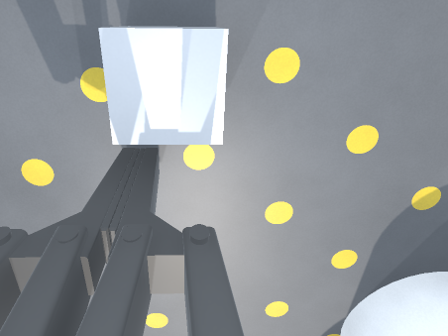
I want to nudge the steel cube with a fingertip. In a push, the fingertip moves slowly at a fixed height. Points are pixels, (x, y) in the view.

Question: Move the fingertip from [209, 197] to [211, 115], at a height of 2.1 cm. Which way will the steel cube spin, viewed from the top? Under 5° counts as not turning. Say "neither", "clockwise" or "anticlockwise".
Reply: anticlockwise
